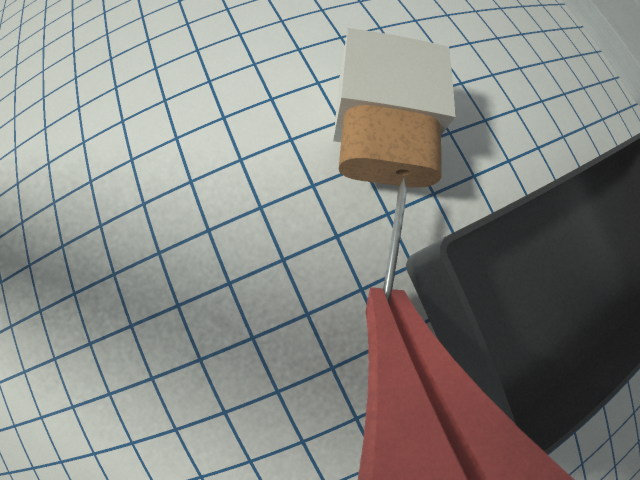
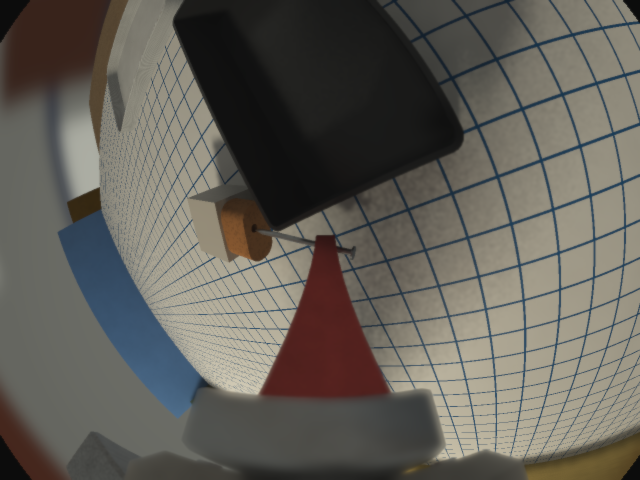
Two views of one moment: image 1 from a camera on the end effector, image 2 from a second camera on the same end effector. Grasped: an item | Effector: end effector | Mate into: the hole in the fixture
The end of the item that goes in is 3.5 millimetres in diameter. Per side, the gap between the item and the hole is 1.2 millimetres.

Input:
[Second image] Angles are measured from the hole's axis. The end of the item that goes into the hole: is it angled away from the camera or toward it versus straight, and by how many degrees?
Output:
Toward the camera, 7°
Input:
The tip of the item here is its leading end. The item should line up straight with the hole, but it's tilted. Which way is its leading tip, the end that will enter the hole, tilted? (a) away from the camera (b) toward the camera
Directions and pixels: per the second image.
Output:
b
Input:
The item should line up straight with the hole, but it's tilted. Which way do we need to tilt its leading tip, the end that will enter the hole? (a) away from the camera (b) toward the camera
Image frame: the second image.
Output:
a
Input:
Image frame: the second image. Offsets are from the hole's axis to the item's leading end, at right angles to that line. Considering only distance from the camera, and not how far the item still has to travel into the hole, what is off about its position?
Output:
It is too close to the camera
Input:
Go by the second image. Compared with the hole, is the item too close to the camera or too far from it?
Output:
Too close
